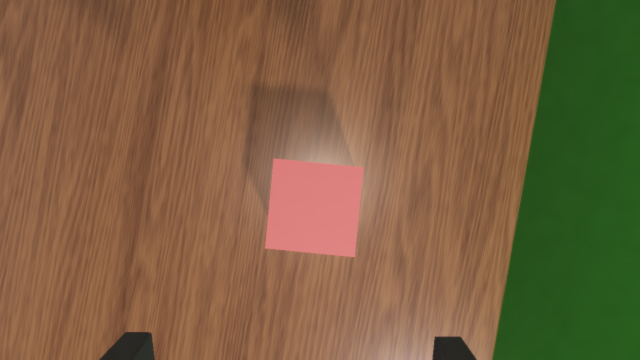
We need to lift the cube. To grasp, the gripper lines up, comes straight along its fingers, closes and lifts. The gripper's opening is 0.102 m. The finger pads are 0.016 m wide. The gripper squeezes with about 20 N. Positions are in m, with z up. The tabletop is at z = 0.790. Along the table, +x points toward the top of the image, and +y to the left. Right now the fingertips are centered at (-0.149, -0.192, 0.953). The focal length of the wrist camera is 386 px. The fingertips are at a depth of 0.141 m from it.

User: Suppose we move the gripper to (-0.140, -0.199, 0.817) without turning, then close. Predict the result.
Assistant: It slips out as the fingers close.
